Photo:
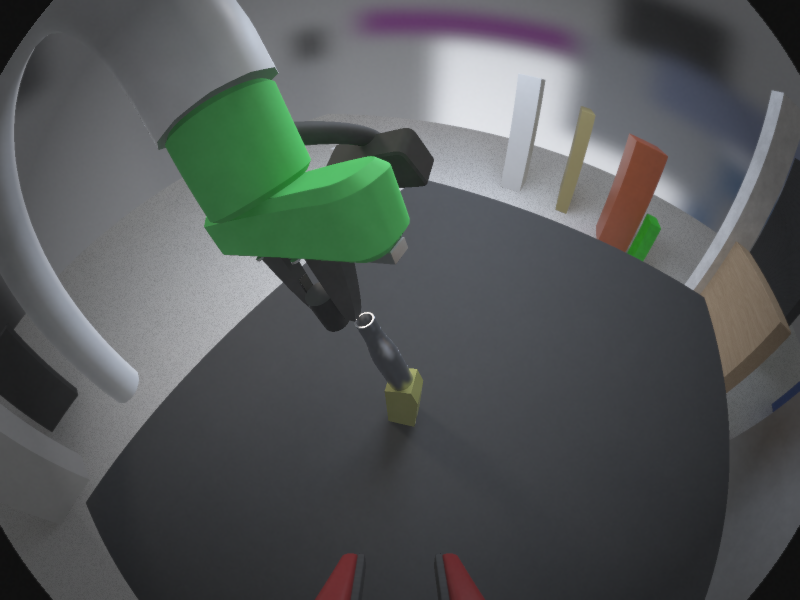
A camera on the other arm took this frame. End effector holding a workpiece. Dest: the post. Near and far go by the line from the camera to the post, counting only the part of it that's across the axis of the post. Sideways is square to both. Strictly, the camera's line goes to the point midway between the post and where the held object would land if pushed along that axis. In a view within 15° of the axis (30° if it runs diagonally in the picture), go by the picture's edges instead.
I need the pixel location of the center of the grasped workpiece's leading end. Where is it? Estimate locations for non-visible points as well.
(336, 319)
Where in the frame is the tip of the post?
(364, 319)
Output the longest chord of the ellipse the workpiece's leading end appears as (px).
28 px
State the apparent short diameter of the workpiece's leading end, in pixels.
21 px
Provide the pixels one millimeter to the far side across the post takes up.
1.1
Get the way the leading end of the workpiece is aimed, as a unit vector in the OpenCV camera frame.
[0.22, 0.61, 0.76]
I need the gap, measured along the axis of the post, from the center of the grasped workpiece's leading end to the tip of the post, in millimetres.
5 mm
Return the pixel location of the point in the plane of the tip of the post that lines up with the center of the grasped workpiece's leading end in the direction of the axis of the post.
(340, 324)
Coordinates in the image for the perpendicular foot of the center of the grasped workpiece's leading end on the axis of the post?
(361, 314)
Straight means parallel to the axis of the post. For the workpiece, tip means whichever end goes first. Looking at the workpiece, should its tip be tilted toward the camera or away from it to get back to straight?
toward
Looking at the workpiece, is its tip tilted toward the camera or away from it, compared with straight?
away
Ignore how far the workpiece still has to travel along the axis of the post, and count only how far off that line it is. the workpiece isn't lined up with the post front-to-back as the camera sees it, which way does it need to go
forward, toward the camera
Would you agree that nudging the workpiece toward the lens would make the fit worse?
No
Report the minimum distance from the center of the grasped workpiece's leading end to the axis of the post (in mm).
17 mm
